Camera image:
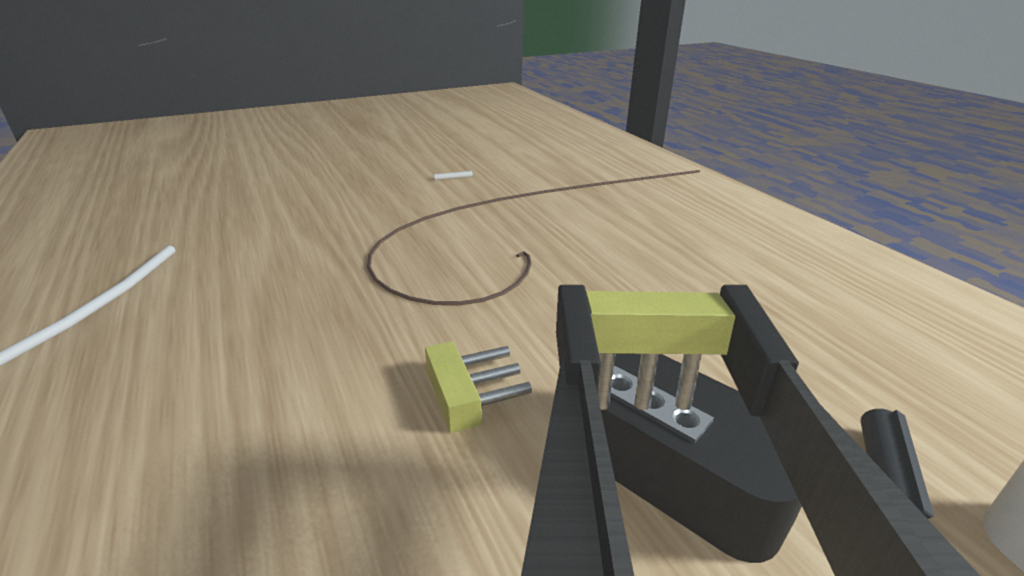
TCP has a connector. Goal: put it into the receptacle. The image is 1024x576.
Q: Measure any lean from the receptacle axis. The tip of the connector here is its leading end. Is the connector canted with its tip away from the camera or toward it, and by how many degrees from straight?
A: Tip toward the camera, 5.5°
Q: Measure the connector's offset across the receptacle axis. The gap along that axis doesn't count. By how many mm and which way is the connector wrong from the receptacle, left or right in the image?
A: 2.6 mm left
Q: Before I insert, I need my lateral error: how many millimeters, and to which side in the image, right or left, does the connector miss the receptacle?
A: 2.6 mm, left
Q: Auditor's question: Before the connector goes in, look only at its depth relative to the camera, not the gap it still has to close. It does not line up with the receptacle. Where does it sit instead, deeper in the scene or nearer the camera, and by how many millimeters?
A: Nearer the camera, 13.1 mm
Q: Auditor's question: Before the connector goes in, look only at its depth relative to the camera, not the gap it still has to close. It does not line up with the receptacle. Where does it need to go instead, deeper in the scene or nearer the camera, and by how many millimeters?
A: Deeper in the scene, 13.1 mm
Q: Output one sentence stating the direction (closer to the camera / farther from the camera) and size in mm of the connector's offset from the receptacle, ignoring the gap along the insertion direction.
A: The connector is 13.1 mm closer to the camera.
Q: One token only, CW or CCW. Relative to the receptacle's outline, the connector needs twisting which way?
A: CW
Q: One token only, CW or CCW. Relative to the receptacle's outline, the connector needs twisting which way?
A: CW
